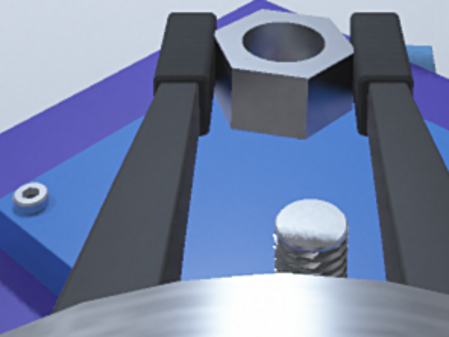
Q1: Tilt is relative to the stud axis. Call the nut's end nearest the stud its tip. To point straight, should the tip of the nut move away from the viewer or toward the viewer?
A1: away
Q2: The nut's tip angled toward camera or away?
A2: toward
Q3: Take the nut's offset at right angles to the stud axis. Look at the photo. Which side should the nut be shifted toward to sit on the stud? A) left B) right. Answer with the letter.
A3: B
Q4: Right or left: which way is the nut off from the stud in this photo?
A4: It's off to the left.
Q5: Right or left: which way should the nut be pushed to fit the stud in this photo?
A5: It should be pushed to the right.
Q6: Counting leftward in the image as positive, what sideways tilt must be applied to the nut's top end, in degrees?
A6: 2°
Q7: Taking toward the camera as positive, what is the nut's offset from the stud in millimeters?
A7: -3.3 mm
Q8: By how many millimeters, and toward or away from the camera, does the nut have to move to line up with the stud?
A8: 3.3 mm toward the camera.
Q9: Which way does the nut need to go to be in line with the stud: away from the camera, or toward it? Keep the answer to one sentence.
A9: It needs to go toward the camera.
